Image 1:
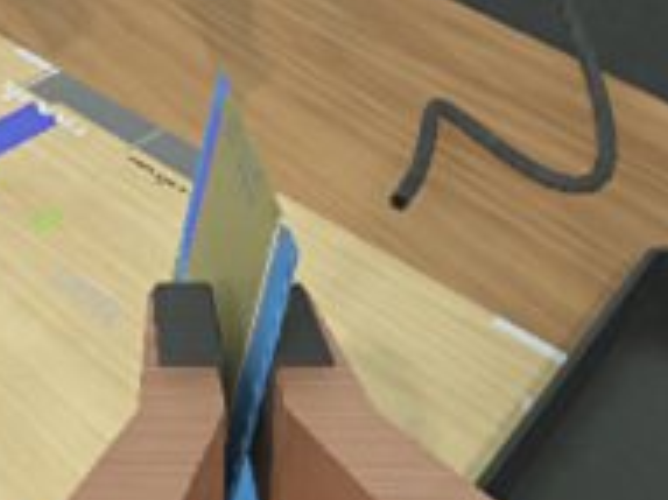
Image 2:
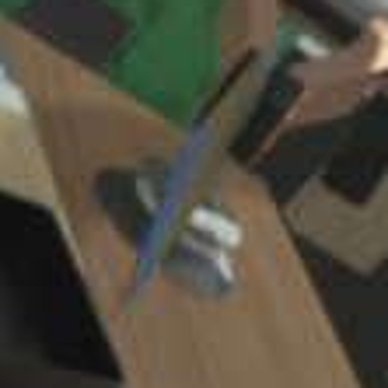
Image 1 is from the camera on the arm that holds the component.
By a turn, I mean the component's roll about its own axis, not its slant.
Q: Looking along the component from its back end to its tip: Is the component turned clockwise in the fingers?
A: yes
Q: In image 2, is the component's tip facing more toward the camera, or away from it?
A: toward
